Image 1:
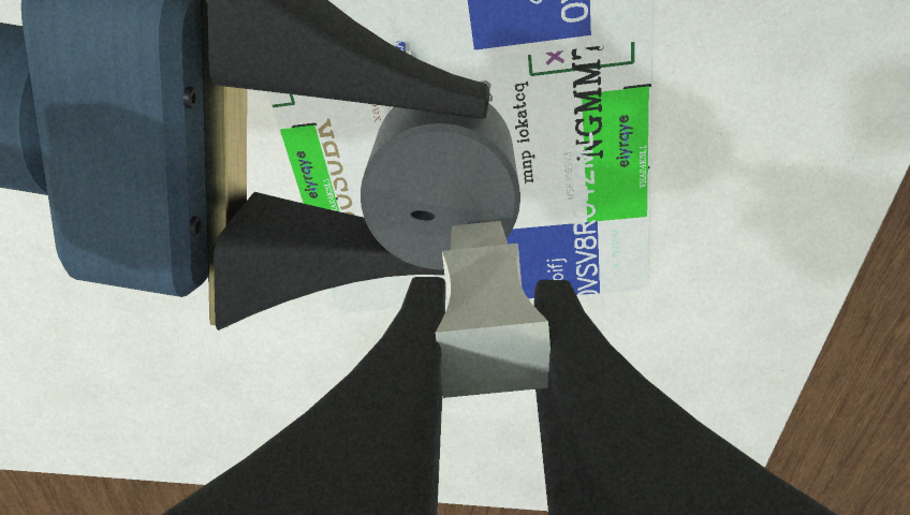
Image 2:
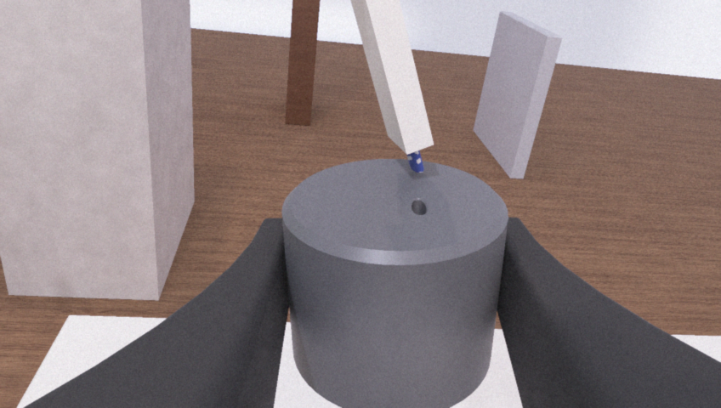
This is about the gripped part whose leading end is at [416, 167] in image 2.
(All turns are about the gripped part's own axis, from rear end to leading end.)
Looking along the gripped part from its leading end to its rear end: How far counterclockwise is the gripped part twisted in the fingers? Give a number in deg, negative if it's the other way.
-7.4
